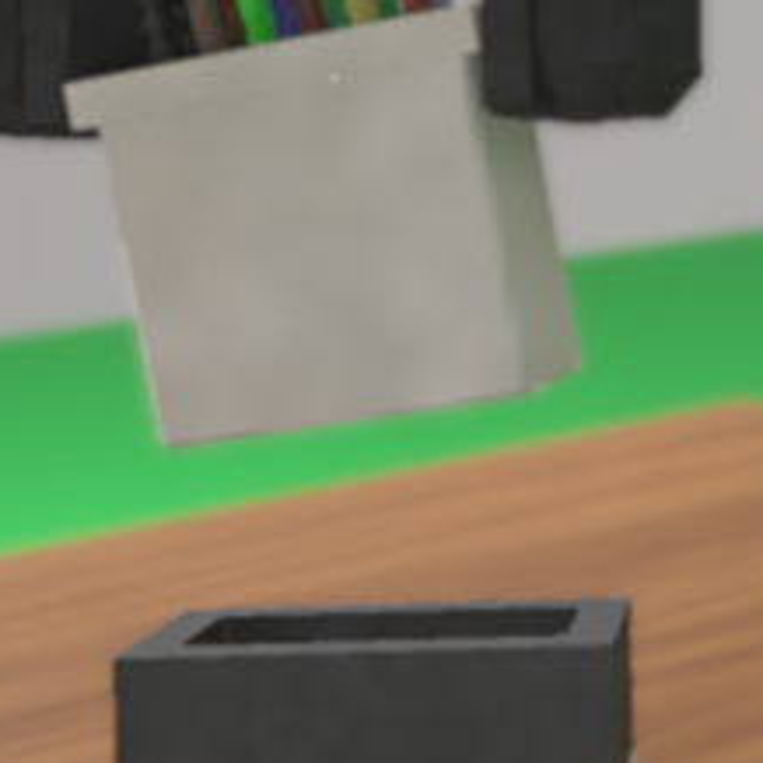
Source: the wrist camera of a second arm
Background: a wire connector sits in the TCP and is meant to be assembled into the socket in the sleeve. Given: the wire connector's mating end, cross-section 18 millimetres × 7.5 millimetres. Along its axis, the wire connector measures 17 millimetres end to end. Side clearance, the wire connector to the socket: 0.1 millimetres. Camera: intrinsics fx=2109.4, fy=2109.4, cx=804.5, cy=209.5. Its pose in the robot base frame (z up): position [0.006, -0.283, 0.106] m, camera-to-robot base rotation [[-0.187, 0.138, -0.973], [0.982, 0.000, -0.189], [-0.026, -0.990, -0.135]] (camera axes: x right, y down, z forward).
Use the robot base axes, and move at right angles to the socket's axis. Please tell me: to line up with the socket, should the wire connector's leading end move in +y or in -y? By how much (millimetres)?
-y, 2.4 mm
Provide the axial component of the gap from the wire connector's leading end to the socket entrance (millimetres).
11.1 mm
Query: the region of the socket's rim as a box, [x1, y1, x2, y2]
[176, 606, 582, 646]
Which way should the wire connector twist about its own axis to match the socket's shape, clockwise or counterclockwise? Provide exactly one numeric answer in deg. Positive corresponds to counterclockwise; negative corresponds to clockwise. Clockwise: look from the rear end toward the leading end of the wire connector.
+15
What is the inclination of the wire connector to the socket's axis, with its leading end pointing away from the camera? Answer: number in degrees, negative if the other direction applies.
+2
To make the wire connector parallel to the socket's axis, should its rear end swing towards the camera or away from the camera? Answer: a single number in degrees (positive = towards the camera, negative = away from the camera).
-2
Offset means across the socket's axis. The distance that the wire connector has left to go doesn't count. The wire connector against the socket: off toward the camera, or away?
toward the camera
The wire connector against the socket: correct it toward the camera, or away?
away
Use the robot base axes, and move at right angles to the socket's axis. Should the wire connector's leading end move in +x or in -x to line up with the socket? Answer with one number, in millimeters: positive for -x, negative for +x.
+6.6
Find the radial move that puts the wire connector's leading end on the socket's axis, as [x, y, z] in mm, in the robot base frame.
[-6.6, -2.4, -1.0]
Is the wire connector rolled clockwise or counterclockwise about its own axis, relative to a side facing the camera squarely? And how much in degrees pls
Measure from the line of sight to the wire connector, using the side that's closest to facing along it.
Clockwise, 26°
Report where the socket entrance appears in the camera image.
(387, 625)
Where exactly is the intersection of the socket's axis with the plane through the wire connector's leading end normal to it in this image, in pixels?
(381, 397)
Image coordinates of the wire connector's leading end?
(374, 409)
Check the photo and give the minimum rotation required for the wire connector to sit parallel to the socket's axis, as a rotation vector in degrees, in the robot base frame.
[-8, -5, -1]
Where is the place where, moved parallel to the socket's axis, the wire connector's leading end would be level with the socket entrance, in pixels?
(380, 654)
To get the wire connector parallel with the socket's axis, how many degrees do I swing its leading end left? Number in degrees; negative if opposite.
+9
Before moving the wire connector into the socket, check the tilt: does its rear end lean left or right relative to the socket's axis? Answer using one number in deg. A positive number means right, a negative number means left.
-9
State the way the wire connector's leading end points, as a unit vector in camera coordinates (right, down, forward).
[0.18, 0.98, 0.05]
